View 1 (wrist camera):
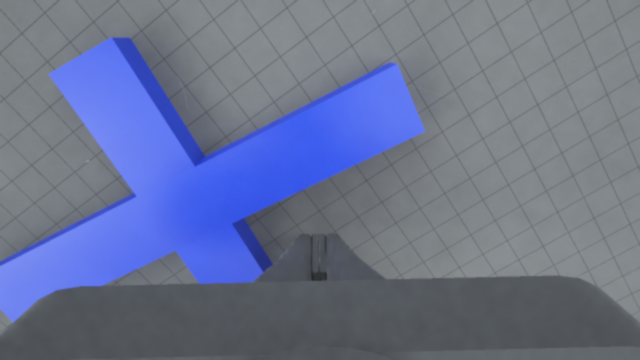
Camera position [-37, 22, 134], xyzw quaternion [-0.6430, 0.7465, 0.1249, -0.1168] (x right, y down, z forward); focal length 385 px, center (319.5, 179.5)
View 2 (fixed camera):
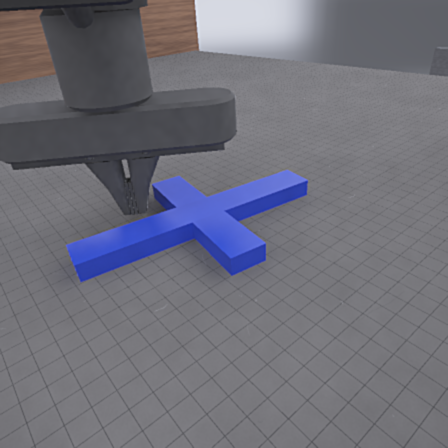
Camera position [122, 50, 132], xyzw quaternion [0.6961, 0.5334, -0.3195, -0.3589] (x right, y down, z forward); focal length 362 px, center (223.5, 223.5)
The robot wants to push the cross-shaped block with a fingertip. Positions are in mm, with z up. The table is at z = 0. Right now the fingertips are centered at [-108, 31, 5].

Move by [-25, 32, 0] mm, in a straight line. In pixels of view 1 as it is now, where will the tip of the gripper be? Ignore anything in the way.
[248, 310]

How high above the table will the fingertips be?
5 mm

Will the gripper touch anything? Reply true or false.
true
